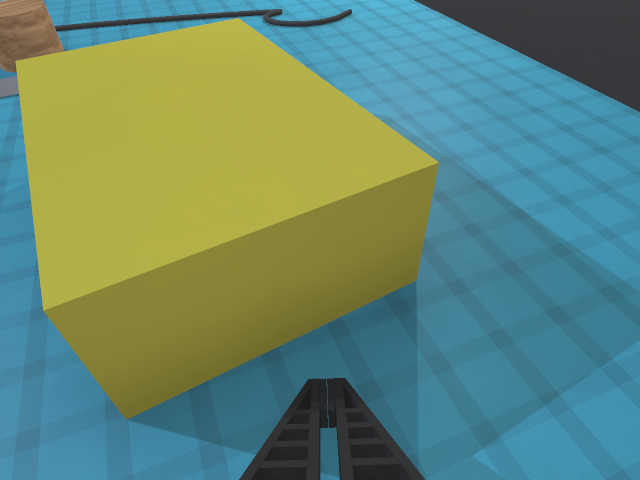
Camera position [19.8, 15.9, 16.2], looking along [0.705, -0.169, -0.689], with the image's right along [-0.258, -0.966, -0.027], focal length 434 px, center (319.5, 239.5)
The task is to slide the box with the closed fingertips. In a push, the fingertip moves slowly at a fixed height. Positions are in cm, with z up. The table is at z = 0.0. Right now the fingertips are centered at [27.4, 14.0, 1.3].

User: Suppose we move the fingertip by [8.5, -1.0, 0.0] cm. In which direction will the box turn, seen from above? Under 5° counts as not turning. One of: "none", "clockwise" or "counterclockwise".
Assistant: counterclockwise

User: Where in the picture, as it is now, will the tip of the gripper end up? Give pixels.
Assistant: [300, 230]
